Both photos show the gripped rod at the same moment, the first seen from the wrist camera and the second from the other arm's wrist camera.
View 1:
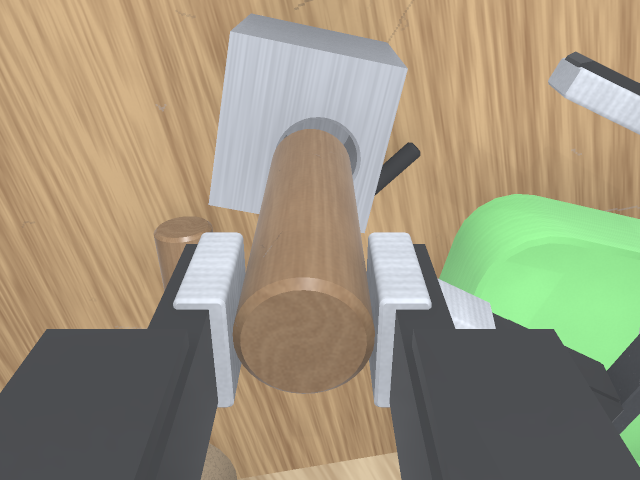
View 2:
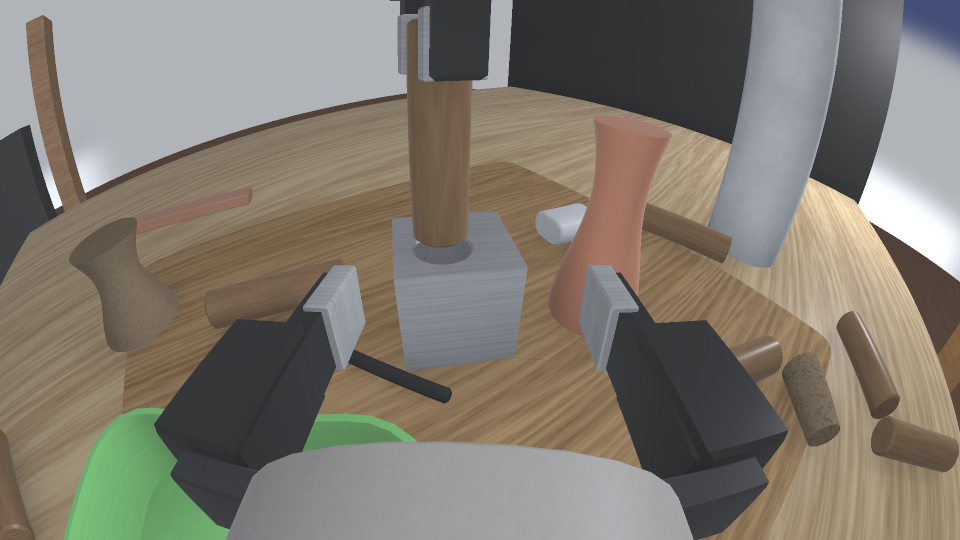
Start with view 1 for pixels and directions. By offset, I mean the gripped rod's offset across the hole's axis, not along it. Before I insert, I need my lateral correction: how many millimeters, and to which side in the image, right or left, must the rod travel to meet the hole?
2 mm, right
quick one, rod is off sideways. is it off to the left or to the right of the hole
to the left
